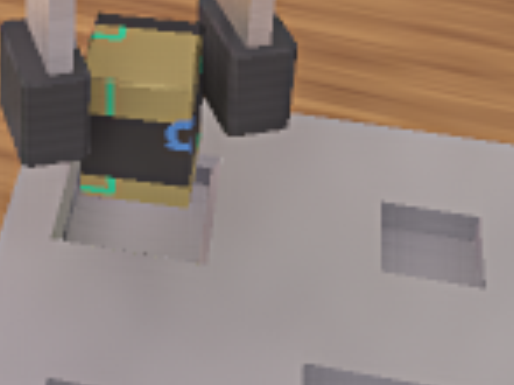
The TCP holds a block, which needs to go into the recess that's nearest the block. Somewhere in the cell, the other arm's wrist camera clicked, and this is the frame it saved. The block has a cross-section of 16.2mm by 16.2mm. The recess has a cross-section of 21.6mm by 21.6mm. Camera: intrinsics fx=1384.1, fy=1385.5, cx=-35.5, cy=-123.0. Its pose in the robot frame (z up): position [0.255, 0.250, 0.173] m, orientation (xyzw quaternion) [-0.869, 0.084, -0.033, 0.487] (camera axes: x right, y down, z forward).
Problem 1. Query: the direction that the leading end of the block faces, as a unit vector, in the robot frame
[0.04, -0.02, -1.00]
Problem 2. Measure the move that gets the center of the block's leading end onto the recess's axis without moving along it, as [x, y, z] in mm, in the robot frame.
[1.7, 5.8, 0.0]
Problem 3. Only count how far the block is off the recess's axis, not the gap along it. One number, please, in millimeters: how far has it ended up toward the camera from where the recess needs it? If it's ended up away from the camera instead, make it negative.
+6.0 mm
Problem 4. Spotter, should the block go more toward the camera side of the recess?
No
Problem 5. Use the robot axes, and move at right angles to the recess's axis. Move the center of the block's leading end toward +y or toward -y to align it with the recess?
+y
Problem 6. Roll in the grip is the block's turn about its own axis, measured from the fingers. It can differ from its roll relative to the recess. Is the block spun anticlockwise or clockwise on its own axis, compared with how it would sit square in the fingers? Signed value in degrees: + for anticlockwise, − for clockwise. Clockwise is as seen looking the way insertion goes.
-26
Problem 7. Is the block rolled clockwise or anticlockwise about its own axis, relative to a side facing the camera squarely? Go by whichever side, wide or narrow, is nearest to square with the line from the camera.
Clockwise
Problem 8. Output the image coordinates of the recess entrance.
[139, 196]
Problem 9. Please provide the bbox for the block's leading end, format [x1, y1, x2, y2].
[85, 128, 197, 208]
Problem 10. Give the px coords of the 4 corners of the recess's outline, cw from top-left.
[85, 142], [212, 161], [198, 256], [61, 233]
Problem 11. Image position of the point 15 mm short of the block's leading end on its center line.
[142, 92]
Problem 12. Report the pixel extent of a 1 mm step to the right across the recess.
6.2
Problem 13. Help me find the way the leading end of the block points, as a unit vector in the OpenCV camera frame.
[0.07, 0.86, 0.51]
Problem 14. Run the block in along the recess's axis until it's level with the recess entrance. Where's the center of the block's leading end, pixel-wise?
[139, 223]
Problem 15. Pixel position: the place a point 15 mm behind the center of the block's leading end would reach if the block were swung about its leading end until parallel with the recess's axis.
[146, 92]
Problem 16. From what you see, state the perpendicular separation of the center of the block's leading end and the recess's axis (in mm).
6.0 mm
